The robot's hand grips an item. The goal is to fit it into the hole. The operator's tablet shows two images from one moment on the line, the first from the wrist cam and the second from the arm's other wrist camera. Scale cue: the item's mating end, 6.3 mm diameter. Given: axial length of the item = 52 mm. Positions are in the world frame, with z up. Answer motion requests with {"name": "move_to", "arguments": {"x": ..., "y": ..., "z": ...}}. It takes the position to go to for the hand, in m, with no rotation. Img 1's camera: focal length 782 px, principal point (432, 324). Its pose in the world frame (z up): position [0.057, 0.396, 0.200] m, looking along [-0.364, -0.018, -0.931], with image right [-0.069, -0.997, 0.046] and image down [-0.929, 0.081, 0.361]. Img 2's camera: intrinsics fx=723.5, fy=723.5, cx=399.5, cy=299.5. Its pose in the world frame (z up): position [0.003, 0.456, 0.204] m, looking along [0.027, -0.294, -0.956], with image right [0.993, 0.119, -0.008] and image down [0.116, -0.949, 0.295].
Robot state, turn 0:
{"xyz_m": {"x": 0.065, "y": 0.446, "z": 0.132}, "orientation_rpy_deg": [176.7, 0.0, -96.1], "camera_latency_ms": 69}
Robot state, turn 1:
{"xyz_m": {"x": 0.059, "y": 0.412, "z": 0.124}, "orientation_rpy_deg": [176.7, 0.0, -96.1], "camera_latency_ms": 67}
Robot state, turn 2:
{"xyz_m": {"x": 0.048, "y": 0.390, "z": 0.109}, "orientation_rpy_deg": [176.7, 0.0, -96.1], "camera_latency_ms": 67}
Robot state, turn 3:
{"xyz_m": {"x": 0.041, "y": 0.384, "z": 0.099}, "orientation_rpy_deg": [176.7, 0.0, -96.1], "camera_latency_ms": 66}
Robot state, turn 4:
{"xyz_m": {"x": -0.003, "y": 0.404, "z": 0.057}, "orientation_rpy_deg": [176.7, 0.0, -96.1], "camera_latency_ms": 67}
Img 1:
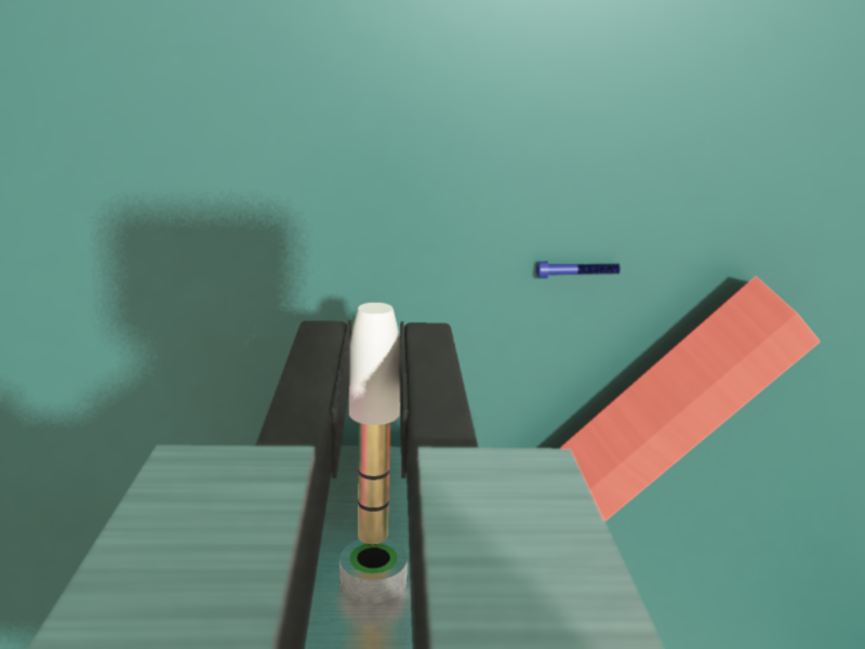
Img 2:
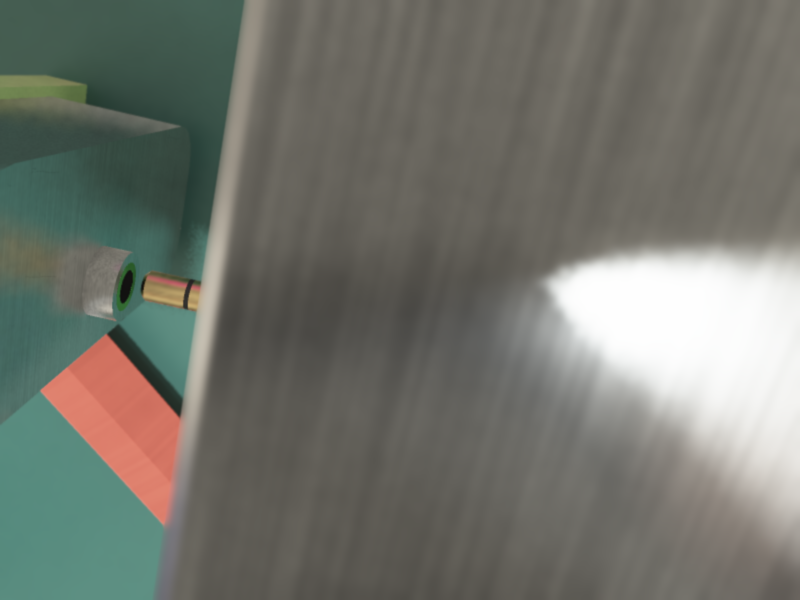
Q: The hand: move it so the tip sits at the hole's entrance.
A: {"name": "move_to", "arguments": {"x": -0.006, "y": 0.404, "z": 0.060}}
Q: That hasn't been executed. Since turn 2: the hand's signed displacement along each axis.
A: {"x": -0.051, "y": 0.014, "z": -0.052}
